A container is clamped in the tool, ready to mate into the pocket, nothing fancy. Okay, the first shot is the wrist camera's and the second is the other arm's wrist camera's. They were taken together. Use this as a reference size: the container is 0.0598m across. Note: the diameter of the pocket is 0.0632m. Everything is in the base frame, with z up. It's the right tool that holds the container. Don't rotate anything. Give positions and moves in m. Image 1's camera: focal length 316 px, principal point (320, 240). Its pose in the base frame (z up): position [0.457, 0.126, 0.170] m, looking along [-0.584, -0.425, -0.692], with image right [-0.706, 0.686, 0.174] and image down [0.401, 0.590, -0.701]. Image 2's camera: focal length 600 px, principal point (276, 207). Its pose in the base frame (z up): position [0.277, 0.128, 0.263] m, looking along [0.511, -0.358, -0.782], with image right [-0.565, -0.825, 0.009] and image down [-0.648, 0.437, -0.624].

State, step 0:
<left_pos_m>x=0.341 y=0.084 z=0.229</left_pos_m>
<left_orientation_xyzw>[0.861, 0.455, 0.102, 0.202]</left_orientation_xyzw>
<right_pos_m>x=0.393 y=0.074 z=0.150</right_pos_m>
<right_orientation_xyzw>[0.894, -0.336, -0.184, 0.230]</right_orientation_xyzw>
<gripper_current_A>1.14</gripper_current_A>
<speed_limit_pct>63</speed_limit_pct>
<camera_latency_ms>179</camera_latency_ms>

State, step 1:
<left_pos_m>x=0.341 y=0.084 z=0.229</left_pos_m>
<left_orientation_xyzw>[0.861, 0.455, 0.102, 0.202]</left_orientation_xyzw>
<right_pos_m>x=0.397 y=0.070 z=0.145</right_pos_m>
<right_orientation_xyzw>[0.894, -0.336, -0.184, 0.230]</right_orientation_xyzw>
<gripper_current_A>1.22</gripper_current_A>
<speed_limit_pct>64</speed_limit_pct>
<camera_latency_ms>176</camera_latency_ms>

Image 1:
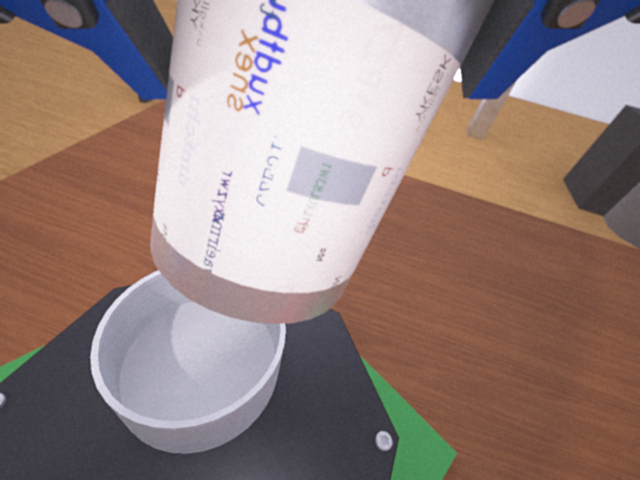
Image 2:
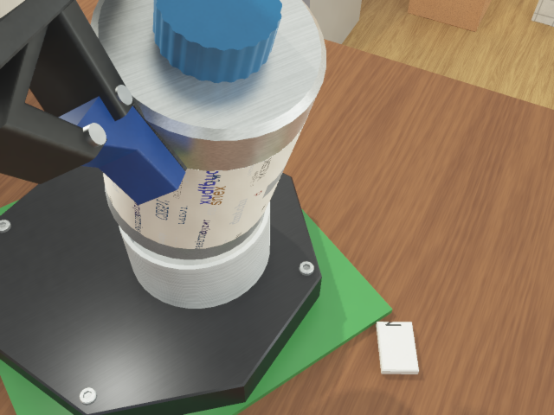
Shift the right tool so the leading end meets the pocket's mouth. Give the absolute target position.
x=0.416 y=0.061 z=0.108

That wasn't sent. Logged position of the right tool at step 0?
x=0.393 y=0.074 z=0.150

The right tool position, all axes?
x=0.397 y=0.070 z=0.145
